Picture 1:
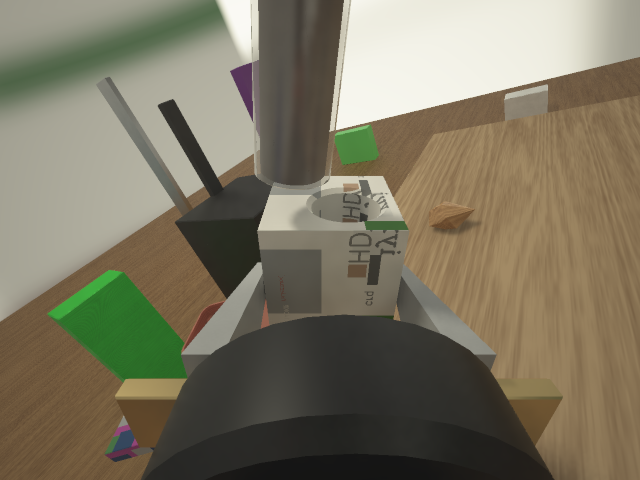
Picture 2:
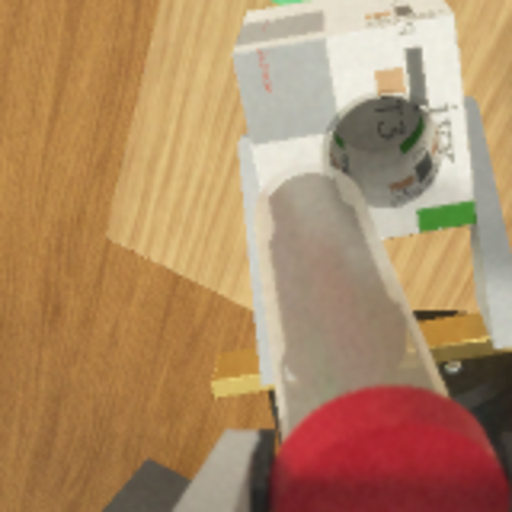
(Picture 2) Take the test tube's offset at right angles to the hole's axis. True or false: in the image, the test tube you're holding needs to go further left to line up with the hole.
False

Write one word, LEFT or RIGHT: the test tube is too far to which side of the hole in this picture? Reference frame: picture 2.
LEFT

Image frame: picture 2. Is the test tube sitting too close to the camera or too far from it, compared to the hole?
Too far

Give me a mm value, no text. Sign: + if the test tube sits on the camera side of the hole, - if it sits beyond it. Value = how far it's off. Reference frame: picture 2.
-8.7

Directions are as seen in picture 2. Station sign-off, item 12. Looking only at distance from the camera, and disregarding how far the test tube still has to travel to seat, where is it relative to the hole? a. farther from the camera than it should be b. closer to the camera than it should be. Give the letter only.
a

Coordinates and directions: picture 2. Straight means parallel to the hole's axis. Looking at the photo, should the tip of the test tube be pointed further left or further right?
It should be pointed further right.

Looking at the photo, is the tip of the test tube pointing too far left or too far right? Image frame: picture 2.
It's pointing too far left.

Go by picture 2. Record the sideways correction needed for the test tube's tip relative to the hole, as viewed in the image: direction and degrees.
Right, 5.5°
